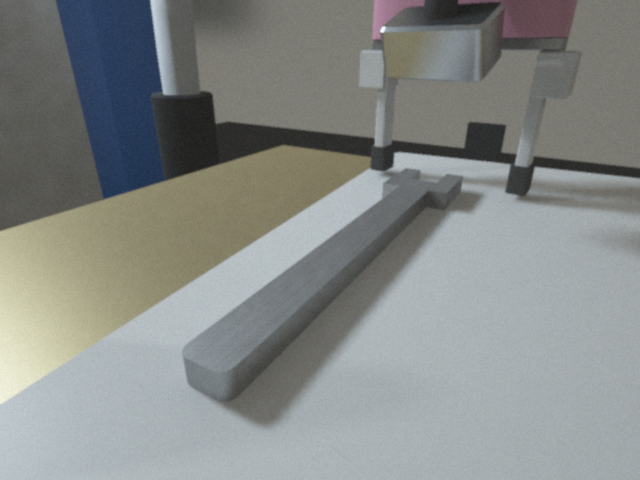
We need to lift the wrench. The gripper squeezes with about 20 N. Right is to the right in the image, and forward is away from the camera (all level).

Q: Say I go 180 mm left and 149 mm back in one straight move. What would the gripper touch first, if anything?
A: The wrench
